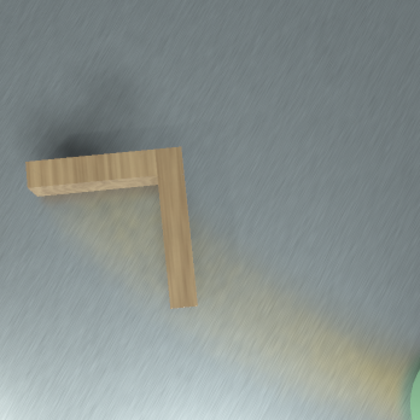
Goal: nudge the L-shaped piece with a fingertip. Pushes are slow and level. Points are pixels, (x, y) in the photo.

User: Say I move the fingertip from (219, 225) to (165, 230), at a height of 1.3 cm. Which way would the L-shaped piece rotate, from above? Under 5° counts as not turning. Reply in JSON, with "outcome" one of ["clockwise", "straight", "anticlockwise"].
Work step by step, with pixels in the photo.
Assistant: In the photo, it goes mostly left.
The center of mass is at (139, 204).
The push's line passes below the center of mass.
Pushing left, below the center of mass, turns it clockwise.
Answer: {"outcome": "clockwise"}
